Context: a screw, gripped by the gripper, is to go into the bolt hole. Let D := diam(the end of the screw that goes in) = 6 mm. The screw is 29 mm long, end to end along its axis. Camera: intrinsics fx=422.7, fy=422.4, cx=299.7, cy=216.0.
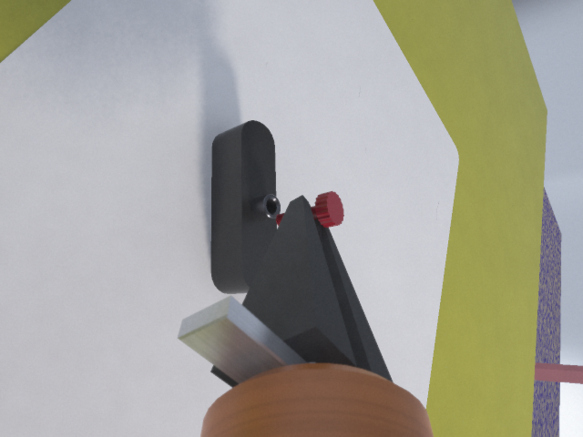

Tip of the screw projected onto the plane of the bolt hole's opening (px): (270, 222)
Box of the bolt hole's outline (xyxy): [267, 198, 277, 213]
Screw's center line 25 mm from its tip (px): (327, 209)
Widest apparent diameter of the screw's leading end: 13 px
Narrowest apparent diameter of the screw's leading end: 7 px
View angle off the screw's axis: 55°
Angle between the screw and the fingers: 72°

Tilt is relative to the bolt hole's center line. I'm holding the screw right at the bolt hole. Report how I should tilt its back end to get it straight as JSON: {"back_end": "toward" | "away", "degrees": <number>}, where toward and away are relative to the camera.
{"back_end": "toward", "degrees": 8}

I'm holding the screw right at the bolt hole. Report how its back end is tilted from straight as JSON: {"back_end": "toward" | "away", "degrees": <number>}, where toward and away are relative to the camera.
{"back_end": "away", "degrees": 8}

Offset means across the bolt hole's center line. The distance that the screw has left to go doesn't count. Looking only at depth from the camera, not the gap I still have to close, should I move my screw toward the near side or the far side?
Toward the far side.

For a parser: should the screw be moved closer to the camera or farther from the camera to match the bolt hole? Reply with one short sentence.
It should be moved farther from the camera.
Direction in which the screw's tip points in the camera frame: [-0.83, 0.18, 0.53]
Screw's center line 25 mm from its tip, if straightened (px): (323, 211)
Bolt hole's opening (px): (272, 206)
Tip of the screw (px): (279, 220)
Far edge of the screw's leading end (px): (283, 219)
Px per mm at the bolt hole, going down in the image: 2.2
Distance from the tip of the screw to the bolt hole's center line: 8.0 mm
